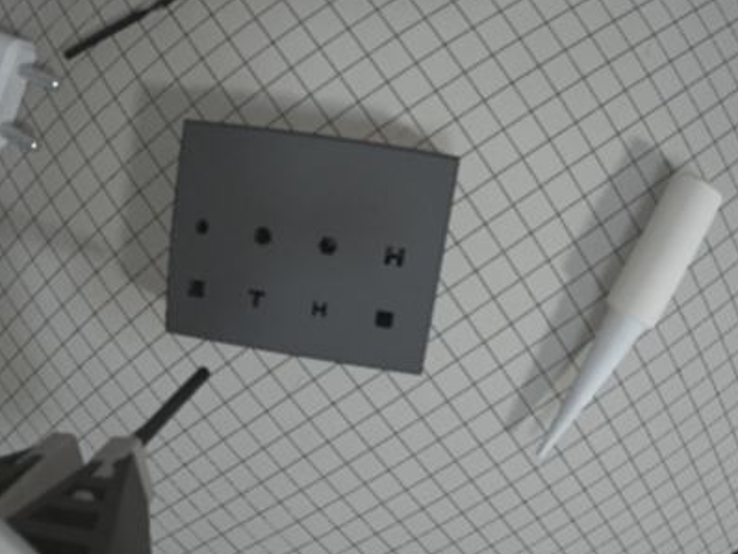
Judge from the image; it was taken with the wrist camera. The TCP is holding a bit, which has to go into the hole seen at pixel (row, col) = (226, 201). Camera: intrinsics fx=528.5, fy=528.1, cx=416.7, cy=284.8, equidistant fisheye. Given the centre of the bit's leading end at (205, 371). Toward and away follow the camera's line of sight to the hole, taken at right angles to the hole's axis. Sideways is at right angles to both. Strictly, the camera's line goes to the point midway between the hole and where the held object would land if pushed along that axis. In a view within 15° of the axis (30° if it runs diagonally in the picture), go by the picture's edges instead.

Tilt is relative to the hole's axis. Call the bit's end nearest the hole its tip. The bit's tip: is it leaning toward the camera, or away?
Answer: toward
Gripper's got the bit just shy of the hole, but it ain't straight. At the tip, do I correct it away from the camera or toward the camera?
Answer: Away
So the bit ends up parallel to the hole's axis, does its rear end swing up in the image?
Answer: yes
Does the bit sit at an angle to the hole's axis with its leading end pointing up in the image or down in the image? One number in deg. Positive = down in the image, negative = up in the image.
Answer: -3.9
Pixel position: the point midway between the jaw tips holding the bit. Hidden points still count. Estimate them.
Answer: (102, 464)
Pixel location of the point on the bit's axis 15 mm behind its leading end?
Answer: (167, 411)
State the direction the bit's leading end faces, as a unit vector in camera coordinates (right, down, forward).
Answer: [0.27, -0.45, 0.85]
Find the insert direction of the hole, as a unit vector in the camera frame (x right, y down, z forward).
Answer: [-0.04, -0.21, 0.98]
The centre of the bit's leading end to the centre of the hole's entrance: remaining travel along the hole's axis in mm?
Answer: 15 mm
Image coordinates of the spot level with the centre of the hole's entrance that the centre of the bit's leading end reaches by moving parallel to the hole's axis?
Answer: (224, 350)
